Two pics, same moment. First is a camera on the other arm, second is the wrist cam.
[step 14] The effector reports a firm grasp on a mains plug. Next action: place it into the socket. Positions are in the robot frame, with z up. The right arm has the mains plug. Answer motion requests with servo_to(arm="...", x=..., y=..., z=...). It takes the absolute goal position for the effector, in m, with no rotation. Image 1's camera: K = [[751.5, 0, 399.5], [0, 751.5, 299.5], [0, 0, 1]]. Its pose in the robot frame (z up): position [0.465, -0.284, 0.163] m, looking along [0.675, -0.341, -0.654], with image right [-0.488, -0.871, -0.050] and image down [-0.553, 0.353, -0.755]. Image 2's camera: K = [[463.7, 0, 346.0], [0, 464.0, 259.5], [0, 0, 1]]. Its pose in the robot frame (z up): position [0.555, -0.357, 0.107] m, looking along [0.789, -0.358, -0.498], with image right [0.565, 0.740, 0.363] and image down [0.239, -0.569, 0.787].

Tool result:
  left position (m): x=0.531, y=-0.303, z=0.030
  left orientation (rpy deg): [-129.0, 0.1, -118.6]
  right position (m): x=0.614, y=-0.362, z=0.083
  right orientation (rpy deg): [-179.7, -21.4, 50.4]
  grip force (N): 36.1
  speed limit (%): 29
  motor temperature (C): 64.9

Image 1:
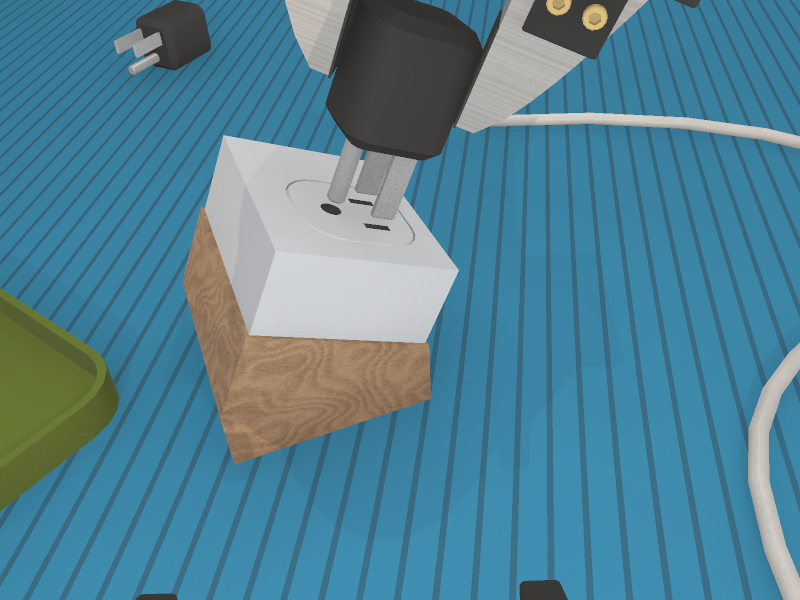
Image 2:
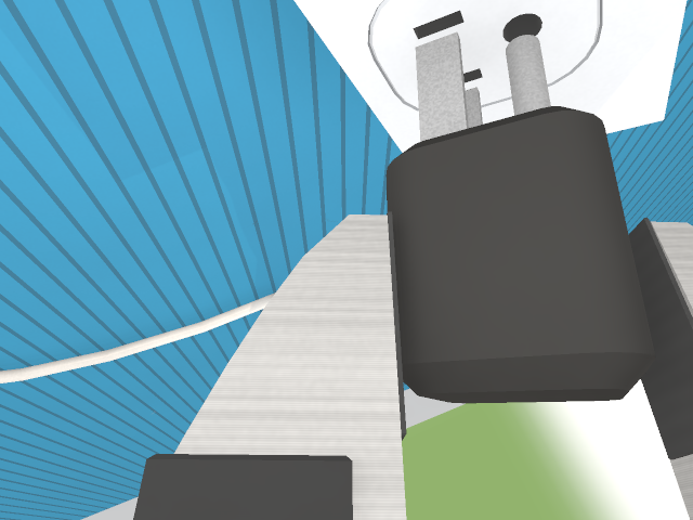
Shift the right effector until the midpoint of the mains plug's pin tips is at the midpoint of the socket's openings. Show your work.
Now at x=0.614, y=-0.362, z=0.083
Move by x=0.000, y=0.002, z=-0.002
x: 0.614 + 0.000 = 0.614
y: -0.362 + 0.002 = -0.360
z: 0.083 - 0.002 = 0.081
So: servo_to(arm="right", x=0.614, y=-0.360, z=0.081)

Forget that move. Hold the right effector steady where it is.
servo_to(arm="right", x=0.614, y=-0.362, z=0.083)
